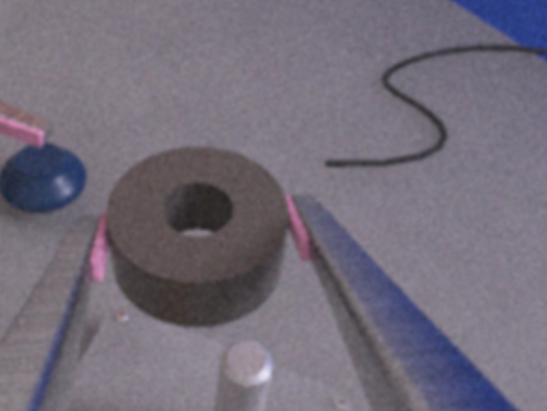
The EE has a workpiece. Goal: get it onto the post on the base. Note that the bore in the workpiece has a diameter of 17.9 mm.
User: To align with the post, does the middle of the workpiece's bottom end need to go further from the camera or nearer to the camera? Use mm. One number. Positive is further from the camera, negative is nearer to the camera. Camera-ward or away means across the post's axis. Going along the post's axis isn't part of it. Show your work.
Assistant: Bottom at [197, 255], post at [246, 358]
Gap along the axis ≈ 38.3 mm
Pushed straight on, it lands at [192, 337]
Its miss has a component of 13.9 px further from the camera
Scale that way ≈ 2.94 px/mm
Offset = 13.9 / 2.94 = 4.7 mm
Answer: -4.7

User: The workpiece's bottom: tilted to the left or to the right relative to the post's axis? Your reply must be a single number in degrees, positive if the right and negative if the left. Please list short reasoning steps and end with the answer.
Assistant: Bottom at [197, 255]
10 mm back along its center line: [197, 230]
If it were straight, that would be at [199, 230]
The difference has a component of 1.6 px to the left
At about 3.92 px/mm, that's 1.6 / 3.92 = 0.4 mm
Its top leans asin(0.4 / 10) = 2° that way, so its bottom points to the right
Answer: 2

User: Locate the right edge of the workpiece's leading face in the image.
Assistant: [283, 263]

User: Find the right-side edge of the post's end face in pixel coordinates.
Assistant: [266, 360]

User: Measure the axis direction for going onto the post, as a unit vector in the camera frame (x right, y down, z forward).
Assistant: [-0.03, 0.73, 0.68]
